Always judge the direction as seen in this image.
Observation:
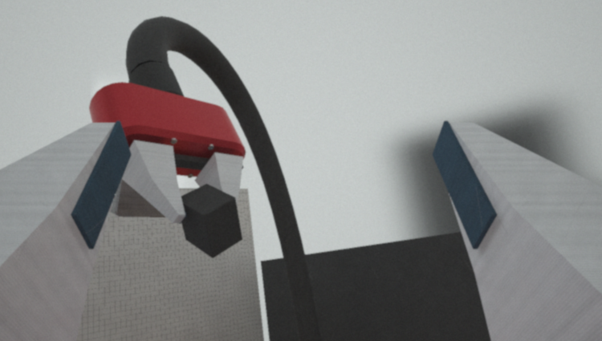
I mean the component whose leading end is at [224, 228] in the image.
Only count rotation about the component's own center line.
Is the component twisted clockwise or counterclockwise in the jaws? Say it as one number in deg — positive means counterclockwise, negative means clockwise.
28
